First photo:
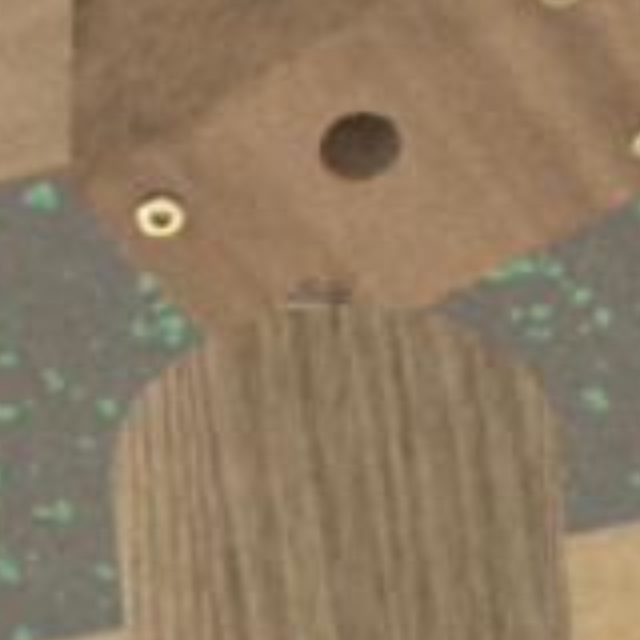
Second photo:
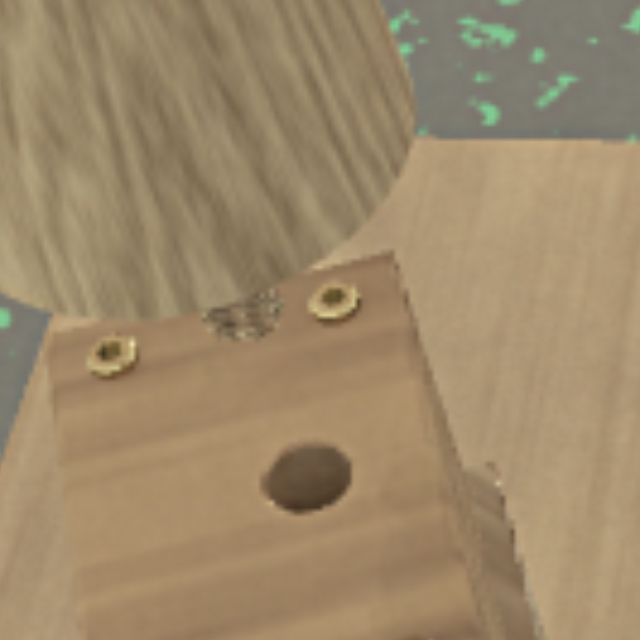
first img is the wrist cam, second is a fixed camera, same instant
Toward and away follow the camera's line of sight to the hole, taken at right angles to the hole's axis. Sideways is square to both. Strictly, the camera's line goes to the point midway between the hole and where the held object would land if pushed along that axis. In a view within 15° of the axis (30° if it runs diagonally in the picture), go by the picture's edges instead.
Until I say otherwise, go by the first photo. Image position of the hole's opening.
[360, 149]

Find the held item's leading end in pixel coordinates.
[316, 298]

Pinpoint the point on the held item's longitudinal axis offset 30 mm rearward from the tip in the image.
[342, 587]

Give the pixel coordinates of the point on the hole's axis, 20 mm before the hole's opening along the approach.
[380, 318]

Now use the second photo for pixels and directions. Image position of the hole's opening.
[307, 476]

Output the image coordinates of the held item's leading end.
[245, 315]

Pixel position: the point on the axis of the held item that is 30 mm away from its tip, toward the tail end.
[131, 23]

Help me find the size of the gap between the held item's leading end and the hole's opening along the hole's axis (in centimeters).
1.3 cm

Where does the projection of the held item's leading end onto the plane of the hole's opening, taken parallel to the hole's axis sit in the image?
[288, 424]

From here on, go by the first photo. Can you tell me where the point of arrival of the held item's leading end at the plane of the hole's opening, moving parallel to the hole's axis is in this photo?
[306, 188]

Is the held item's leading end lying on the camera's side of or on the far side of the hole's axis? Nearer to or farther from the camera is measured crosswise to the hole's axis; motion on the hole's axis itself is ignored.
far side

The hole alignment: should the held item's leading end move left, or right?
right

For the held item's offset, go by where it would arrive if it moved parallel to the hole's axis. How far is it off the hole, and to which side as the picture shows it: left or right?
5 mm to the left
